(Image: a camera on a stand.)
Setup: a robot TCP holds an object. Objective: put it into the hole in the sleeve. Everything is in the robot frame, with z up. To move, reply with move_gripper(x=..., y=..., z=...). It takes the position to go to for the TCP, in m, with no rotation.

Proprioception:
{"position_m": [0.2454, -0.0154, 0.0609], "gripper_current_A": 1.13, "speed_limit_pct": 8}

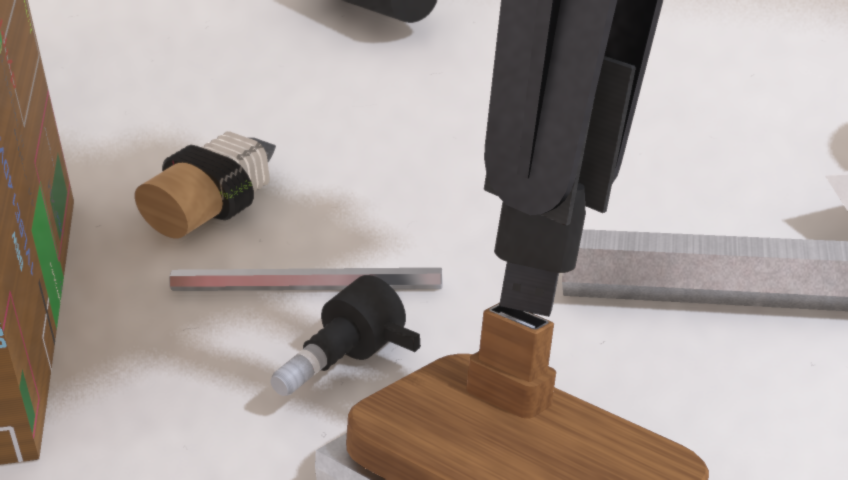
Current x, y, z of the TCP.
[0.2454, -0.0154, 0.0609]

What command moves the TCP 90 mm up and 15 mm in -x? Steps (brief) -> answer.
Now at [0.2454, -0.0154, 0.0609]
Move by [-0.0150, 0.0000, 0.0900]
x: 0.2454 - 0.0150 = 0.2304
y: -0.0154 + 0.0000 = -0.0154
z: 0.0609 + 0.0900 = 0.1509
Final answer: move_gripper(x=0.2304, y=-0.0154, z=0.1509)
